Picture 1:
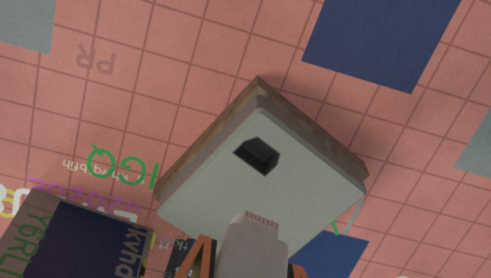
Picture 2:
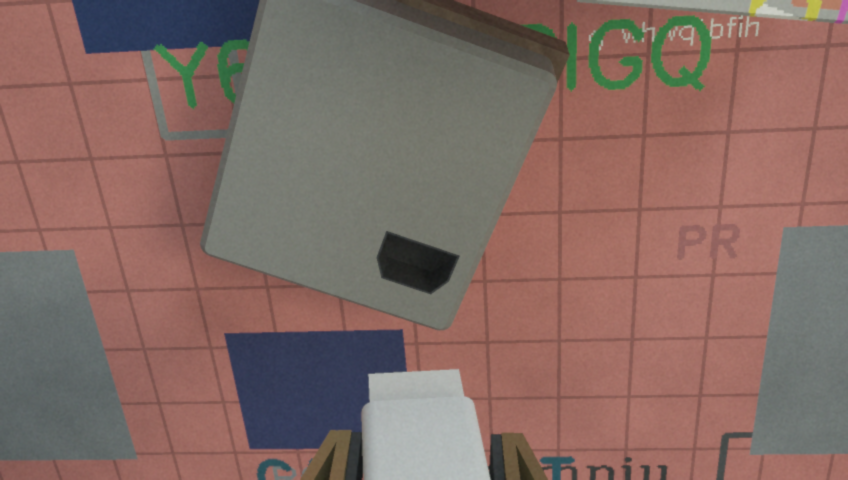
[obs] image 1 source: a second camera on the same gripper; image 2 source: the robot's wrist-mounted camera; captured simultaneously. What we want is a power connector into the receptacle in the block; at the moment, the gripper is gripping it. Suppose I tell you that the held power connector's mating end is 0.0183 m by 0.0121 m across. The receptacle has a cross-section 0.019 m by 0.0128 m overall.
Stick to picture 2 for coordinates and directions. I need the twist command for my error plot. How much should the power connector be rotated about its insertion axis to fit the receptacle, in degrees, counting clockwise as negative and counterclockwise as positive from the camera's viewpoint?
-19.3°
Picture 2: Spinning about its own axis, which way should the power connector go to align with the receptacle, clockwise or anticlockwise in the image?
It should go clockwise.
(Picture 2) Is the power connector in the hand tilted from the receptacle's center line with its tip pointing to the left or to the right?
left
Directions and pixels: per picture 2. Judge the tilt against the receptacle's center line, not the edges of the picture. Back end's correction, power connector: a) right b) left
b
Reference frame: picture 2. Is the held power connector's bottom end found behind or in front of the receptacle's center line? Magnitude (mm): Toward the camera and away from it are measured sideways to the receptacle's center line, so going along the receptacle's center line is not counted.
0 mm
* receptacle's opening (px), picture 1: [258, 155]
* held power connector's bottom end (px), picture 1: [255, 228]
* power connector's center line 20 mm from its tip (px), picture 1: [249, 267]
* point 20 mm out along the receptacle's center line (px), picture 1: [260, 180]
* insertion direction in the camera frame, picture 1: [-0.02, -0.50, 0.87]
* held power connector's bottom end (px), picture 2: [414, 394]
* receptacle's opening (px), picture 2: [414, 265]
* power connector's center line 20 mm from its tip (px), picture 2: [422, 462]
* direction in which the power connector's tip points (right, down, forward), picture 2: [-0.09, -0.47, 0.88]
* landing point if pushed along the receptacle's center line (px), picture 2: [429, 267]
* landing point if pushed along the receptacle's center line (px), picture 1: [251, 151]
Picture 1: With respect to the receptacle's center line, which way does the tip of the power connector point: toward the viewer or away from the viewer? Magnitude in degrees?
away, 3.4°
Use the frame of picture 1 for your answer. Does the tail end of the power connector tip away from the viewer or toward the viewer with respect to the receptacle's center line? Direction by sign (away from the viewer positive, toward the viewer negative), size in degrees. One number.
-3.4
